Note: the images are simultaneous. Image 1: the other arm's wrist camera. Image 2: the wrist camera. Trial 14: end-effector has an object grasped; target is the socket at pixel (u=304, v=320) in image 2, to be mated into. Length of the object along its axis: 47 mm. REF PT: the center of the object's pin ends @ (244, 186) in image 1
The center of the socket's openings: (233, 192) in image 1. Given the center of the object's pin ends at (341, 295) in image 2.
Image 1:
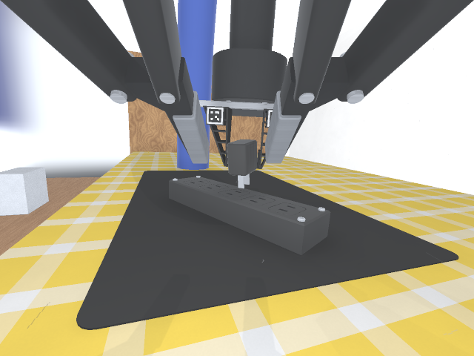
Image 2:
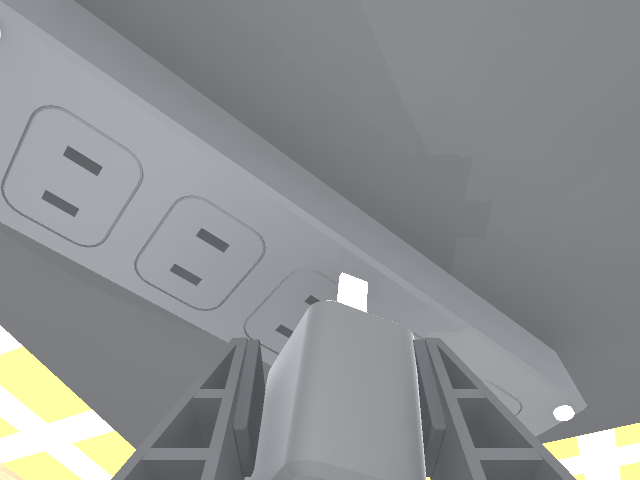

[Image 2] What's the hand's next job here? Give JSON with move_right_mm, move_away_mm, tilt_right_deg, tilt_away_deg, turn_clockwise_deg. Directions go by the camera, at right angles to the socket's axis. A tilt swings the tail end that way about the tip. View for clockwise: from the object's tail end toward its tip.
{"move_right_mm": -9.2, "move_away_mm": 12.3, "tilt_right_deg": 5, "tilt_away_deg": -7, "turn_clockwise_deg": 15}
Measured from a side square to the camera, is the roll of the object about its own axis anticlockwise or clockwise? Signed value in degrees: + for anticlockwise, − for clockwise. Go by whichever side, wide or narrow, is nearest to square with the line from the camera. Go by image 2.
-22
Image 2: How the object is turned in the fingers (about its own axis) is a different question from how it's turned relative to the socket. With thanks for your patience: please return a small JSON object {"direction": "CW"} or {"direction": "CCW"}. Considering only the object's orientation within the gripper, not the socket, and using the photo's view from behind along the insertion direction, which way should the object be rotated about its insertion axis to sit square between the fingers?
{"direction": "CCW"}
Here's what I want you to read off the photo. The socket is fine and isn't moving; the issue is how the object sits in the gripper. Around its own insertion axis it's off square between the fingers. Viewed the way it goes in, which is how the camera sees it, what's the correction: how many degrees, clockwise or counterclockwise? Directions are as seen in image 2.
23 degrees counterclockwise
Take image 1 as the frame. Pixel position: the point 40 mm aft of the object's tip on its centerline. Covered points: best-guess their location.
(242, 148)
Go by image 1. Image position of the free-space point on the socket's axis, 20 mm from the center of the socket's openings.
(234, 173)
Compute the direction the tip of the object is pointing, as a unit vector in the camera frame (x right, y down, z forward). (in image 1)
[0.05, 0.95, 0.30]
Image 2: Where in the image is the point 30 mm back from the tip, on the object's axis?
(332, 414)
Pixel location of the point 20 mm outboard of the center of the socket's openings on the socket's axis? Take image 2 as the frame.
(300, 382)
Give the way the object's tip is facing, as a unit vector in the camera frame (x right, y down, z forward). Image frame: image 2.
[0.10, -0.63, 0.77]
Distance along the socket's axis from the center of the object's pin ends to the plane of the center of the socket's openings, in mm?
4.8 mm
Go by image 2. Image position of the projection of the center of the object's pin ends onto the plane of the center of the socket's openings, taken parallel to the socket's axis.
(341, 282)
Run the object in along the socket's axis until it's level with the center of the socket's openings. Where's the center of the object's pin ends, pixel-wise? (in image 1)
(243, 190)
